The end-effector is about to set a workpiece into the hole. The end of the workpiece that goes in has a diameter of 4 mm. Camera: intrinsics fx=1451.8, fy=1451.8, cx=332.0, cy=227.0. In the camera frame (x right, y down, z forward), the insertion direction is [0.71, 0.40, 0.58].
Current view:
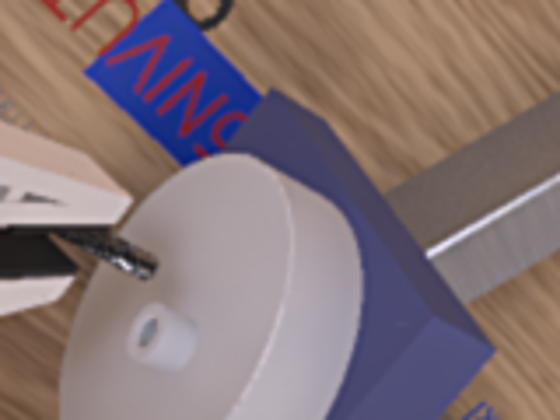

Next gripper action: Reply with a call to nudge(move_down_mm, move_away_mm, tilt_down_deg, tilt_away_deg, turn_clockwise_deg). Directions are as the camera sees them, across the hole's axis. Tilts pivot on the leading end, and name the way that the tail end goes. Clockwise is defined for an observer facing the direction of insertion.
nudge(8.1, 5.3, 1, -2, 0)

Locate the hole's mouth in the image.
[146, 331]

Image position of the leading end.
[151, 269]

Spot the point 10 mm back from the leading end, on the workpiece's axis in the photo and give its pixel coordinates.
[93, 239]

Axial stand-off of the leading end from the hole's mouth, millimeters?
7 mm

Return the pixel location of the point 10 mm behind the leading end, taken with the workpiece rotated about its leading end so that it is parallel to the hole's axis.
[93, 241]

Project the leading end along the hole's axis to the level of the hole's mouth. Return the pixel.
[188, 288]

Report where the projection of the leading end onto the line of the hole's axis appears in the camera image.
[108, 313]
